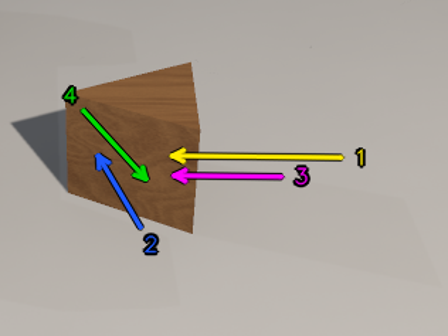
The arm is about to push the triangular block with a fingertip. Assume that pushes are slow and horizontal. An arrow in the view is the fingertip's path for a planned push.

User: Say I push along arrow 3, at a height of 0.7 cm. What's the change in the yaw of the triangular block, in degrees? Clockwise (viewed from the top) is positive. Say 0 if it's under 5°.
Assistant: 0
